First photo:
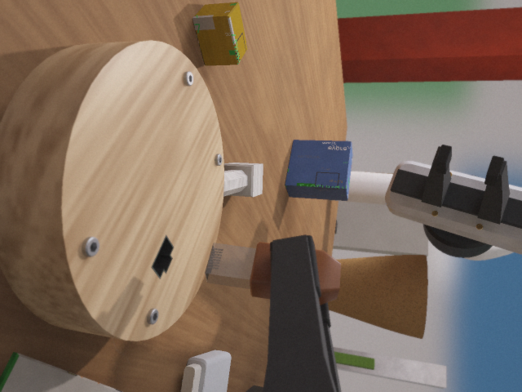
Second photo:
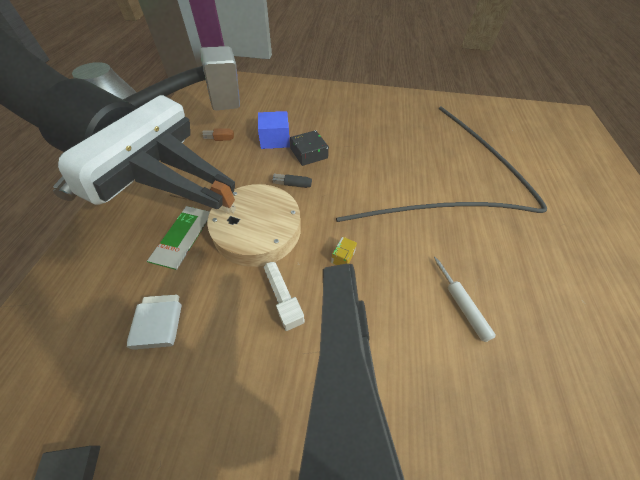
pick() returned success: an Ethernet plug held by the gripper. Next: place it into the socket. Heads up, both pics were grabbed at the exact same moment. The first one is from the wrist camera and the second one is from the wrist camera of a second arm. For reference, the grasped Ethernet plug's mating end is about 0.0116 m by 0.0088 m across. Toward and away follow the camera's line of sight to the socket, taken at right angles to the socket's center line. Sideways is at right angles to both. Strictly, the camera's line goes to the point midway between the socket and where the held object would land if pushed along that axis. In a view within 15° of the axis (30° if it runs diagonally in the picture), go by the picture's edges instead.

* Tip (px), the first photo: (210, 262)
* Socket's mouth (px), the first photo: (163, 256)
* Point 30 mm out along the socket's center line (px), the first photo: (244, 266)
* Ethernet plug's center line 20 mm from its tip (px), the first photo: (269, 270)
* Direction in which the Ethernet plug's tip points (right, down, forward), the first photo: [-0.99, -0.12, 0.11]
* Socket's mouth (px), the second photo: (233, 220)
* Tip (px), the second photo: (229, 209)
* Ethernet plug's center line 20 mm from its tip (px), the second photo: (224, 198)
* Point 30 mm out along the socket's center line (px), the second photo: (227, 201)
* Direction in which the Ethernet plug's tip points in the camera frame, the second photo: [-0.03, 0.41, 0.91]
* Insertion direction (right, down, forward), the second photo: [-0.03, 0.57, 0.82]
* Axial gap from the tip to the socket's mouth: 0.0177 m
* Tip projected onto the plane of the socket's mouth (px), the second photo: (233, 220)
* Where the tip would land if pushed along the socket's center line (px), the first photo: (163, 256)
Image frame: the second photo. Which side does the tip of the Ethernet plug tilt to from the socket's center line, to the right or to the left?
Right
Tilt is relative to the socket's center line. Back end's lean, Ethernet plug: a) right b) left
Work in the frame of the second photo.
b
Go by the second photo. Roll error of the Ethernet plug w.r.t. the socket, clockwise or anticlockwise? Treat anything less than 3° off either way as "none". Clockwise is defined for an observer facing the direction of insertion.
none
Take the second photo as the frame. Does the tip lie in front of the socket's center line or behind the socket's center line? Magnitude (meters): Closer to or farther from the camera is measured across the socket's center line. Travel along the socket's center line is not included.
0.0000 m
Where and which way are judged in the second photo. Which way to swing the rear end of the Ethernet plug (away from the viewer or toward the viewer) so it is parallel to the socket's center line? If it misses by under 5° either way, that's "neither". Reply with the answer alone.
Away
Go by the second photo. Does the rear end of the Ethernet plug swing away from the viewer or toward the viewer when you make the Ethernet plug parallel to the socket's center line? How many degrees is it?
10° away
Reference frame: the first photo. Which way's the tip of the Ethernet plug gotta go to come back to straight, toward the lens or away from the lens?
Away
